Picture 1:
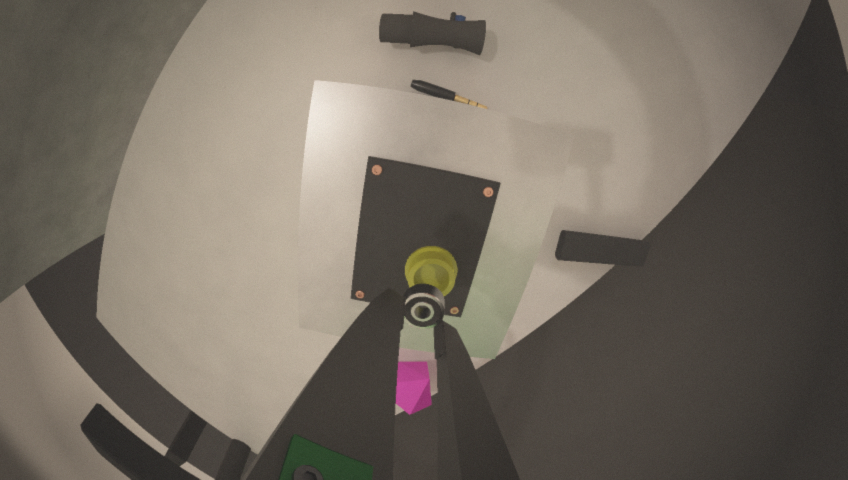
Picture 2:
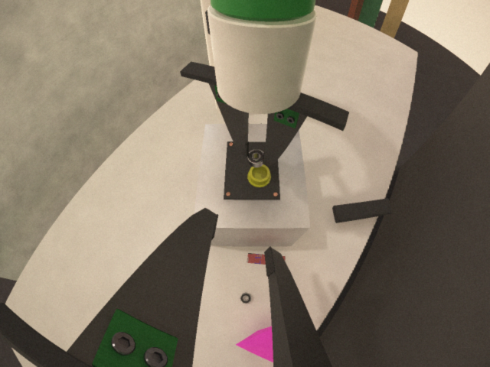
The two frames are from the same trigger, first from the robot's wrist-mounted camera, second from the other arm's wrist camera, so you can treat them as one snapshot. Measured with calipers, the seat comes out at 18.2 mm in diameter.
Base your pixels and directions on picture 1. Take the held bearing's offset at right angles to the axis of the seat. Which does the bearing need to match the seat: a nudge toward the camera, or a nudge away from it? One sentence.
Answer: It needs a nudge away from the camera.
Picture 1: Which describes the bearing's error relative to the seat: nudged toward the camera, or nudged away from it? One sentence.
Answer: It's nudged toward the camera.
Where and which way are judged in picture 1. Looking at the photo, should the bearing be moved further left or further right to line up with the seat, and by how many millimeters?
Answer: Further right, 4 mm
